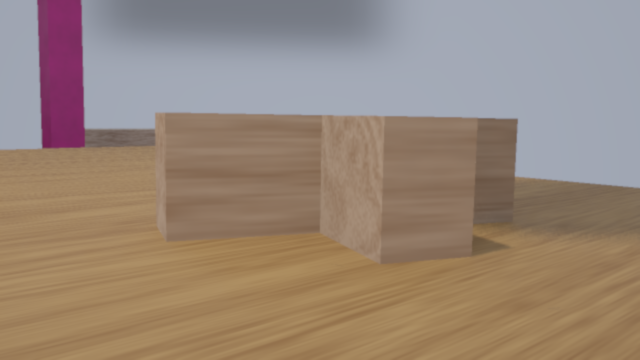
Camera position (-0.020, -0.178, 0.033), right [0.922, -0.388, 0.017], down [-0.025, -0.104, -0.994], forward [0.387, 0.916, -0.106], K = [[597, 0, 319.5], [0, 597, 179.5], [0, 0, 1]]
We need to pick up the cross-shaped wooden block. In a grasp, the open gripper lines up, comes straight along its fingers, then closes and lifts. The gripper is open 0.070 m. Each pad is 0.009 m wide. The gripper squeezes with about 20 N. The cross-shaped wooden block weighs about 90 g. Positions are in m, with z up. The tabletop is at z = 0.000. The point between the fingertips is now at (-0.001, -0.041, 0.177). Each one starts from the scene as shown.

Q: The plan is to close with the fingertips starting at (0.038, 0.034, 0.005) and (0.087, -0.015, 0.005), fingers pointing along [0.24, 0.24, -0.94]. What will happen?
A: A finger hits the cross-shaped wooden block on the way in.

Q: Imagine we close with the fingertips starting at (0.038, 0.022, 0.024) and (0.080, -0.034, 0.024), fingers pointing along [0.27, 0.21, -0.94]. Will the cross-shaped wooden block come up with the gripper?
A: Yes.

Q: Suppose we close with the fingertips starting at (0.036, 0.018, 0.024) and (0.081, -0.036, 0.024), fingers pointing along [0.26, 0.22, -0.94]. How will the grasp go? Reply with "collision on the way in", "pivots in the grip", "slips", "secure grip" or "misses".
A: secure grip

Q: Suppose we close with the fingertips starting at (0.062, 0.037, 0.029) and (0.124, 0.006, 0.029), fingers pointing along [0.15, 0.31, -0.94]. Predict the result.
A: A finger hits the cross-shaped wooden block on the way in.
